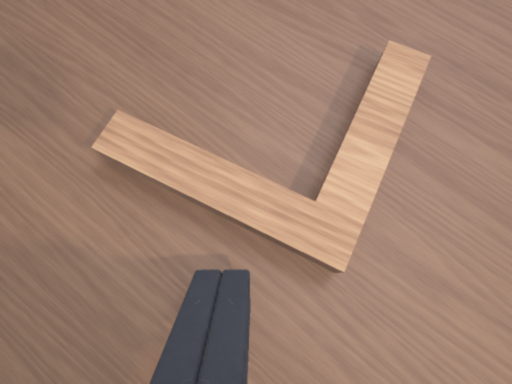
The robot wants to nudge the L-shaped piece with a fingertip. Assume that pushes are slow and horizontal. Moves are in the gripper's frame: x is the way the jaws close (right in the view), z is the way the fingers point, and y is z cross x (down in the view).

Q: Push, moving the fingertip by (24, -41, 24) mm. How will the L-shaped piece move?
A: It slides along with almost no turn.

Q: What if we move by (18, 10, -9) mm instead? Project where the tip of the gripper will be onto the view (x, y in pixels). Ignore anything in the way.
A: (259, 318)

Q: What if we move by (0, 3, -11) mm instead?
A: (220, 307)
